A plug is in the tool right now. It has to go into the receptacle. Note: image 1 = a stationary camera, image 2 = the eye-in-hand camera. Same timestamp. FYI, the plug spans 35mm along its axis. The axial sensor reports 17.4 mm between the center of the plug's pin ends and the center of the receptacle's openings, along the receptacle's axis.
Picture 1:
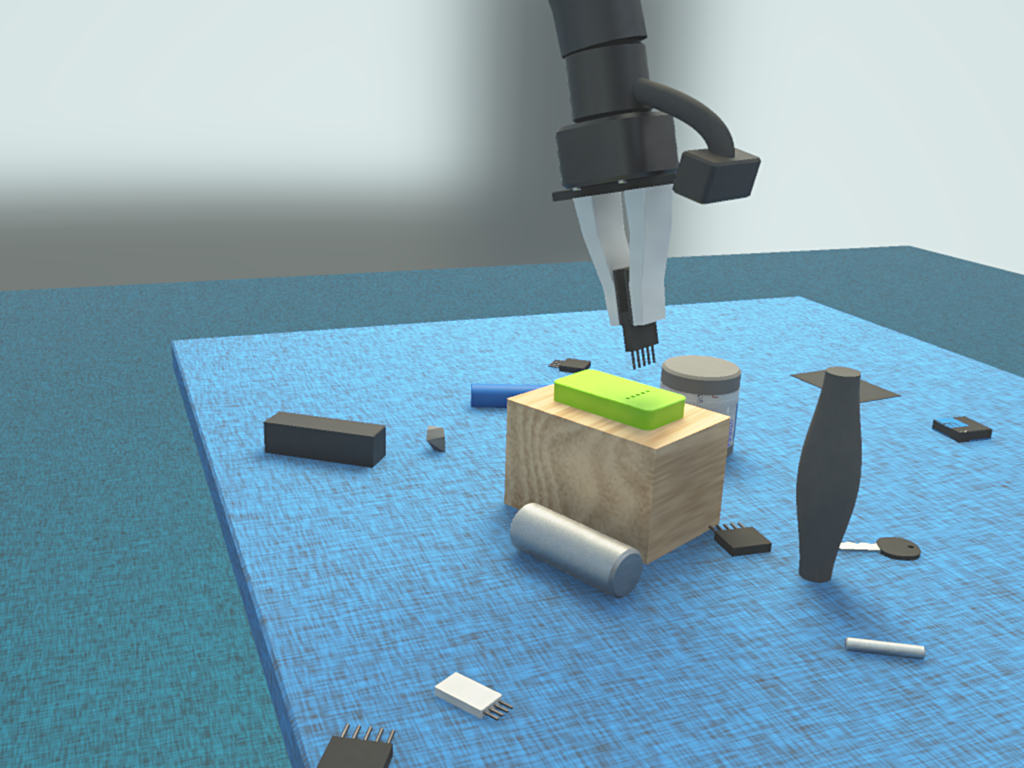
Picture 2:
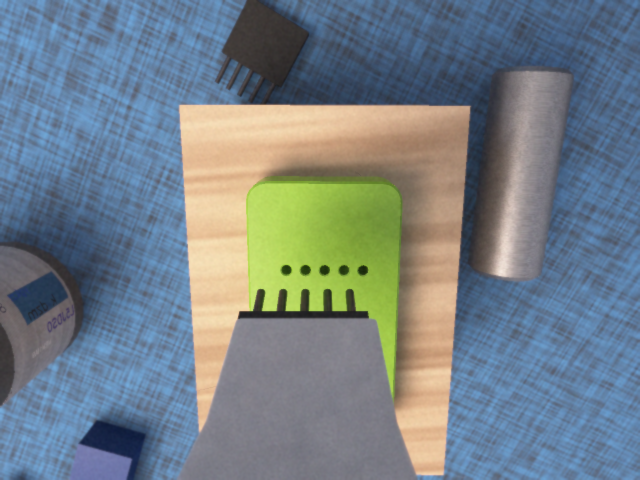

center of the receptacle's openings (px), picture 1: (638, 394)
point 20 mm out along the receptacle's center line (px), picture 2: (325, 296)
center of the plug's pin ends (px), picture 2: (305, 292)
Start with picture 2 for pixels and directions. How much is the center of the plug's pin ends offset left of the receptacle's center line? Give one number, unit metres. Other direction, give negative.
0.0046
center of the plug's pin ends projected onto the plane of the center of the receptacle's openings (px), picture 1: (642, 393)
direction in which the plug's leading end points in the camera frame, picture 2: [0.00, -0.45, 0.89]
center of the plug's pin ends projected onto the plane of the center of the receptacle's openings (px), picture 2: (307, 270)
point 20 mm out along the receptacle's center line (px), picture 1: (640, 363)
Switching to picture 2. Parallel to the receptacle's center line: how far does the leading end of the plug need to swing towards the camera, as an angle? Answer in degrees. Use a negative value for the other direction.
-13
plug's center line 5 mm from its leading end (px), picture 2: (304, 304)
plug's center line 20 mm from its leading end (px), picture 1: (640, 333)
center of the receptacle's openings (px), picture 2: (324, 270)
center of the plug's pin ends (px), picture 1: (644, 366)
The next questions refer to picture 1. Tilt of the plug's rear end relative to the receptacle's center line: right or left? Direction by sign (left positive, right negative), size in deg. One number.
11
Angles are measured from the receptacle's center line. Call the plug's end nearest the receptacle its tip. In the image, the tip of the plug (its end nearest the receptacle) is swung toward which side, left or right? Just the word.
right
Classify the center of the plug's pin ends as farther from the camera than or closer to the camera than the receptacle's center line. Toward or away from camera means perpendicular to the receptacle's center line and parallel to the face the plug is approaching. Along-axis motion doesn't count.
farther
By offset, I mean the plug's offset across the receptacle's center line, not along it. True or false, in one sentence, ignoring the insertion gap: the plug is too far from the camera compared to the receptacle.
True, it is too far from the camera.
